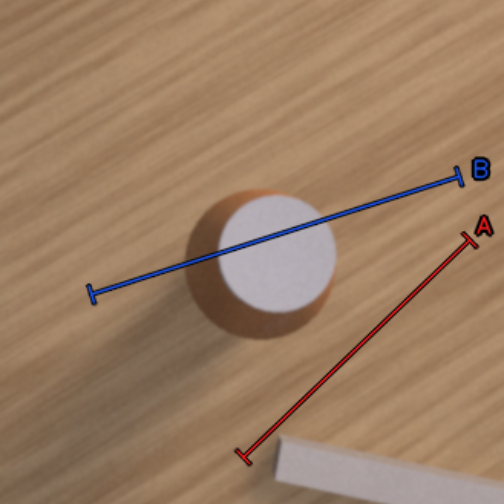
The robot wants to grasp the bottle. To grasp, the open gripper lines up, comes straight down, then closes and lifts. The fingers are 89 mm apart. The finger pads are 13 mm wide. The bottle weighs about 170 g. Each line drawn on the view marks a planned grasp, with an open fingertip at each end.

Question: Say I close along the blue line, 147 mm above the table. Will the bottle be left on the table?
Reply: Yes.
